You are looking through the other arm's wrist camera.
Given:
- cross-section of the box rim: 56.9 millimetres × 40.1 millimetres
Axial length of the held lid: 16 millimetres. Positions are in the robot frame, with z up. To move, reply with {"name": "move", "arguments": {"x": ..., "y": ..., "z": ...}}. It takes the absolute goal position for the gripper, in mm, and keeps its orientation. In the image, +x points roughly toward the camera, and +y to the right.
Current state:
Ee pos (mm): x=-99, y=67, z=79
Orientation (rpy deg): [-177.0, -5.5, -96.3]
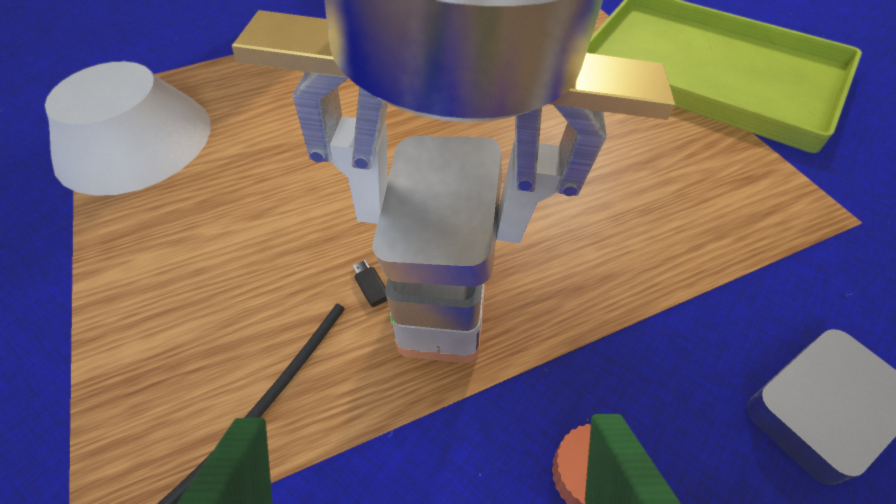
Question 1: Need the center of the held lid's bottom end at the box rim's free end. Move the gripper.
{"name": "move", "arguments": {"x": -99, "y": 64, "z": 58}}

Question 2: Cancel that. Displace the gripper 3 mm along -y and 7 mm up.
{"name": "move", "arguments": {"x": -99, "y": 64, "z": 86}}
